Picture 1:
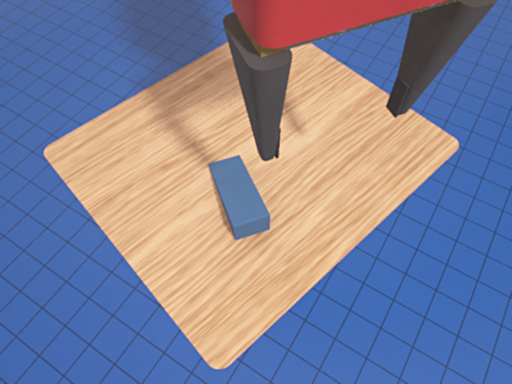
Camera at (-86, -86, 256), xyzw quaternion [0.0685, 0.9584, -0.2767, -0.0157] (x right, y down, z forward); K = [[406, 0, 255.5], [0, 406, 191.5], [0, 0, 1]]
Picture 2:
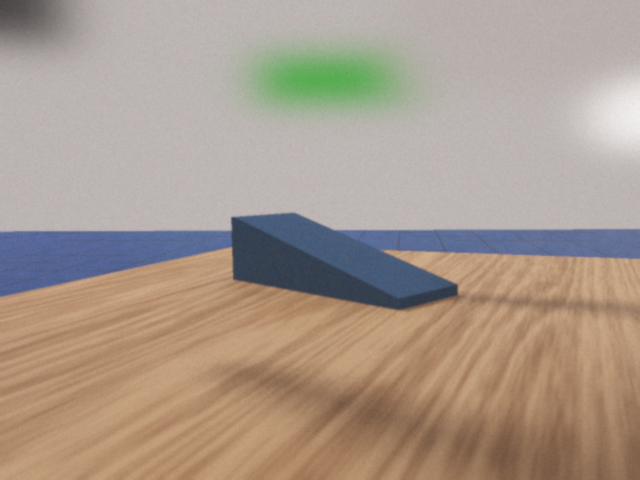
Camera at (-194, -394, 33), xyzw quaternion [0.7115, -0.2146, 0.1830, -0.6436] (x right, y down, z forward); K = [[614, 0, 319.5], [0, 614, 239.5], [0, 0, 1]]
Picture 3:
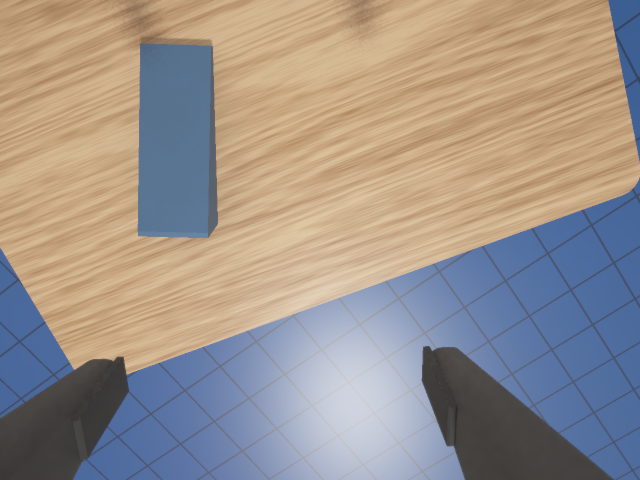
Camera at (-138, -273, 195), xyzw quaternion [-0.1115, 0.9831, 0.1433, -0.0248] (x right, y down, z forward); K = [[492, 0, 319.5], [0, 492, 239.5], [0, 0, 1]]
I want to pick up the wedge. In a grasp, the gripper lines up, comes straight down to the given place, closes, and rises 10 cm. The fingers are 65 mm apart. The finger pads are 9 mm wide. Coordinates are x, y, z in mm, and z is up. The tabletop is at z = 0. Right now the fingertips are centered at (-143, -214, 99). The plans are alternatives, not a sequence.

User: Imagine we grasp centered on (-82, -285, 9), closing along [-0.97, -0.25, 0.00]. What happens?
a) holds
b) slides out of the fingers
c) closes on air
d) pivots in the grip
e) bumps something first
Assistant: c

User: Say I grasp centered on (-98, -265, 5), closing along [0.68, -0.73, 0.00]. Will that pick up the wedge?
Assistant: No.

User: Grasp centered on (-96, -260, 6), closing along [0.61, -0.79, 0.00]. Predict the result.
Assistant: It slips out of the fingers as they lift.
